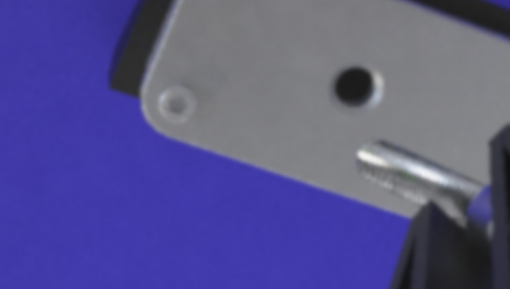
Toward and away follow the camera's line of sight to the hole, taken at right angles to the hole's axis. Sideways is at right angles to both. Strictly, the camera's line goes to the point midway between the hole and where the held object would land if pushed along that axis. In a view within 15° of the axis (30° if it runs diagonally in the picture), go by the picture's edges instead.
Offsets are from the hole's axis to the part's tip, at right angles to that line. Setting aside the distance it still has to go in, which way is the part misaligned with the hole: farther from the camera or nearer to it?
Farther
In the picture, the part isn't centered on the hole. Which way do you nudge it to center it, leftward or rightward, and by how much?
Rightward, 3 mm
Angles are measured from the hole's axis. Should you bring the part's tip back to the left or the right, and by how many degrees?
The right, 15.6°
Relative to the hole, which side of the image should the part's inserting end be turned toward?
Right
